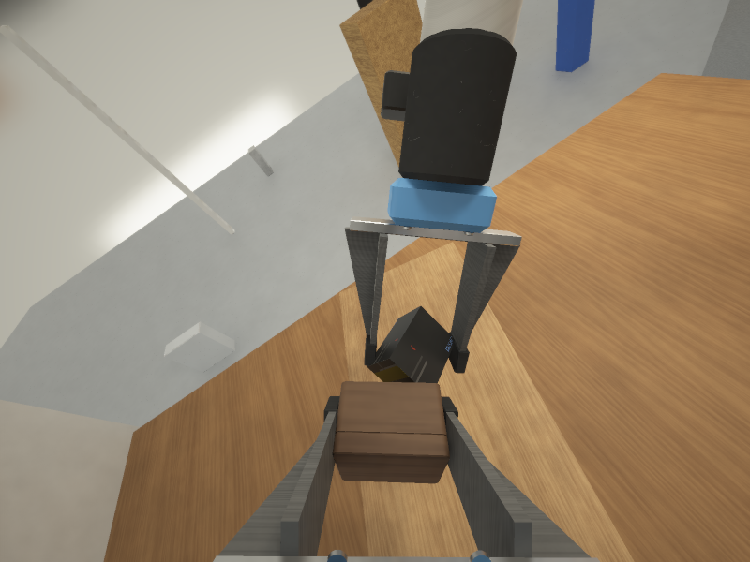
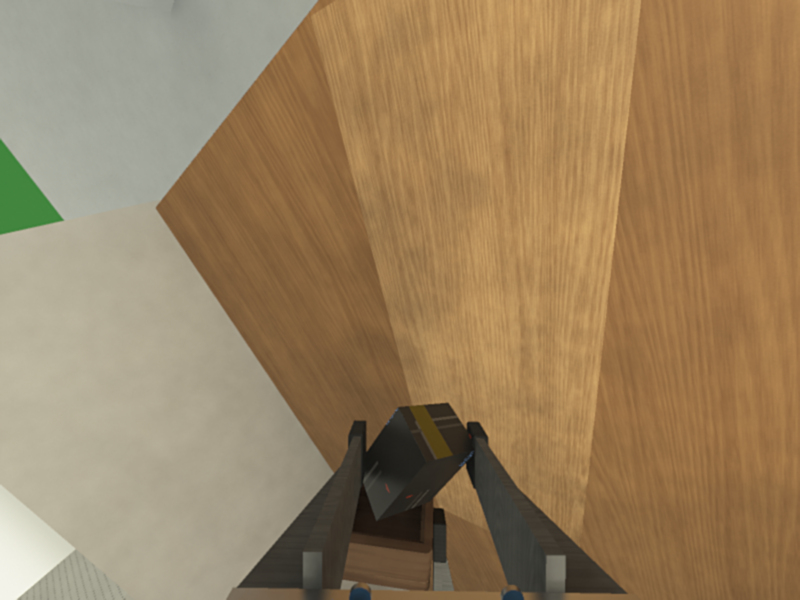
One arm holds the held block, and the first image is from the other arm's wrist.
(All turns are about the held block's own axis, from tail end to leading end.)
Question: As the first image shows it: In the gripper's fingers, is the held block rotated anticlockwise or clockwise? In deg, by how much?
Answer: Clockwise, 30°
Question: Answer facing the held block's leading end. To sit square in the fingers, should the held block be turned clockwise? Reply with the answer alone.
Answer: No
